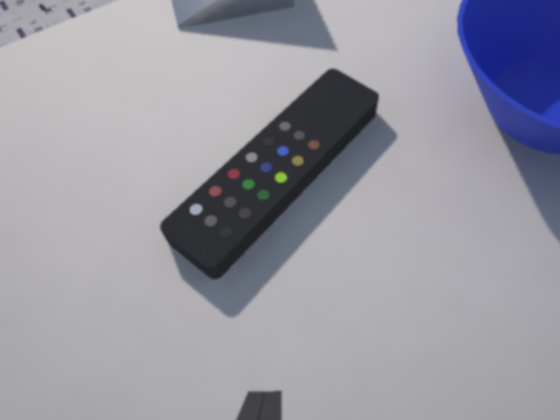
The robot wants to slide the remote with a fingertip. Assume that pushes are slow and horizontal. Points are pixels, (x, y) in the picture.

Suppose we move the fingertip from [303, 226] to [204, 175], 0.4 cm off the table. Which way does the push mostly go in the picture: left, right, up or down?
left

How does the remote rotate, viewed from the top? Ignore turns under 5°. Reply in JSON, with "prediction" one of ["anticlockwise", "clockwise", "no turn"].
{"prediction": "clockwise"}
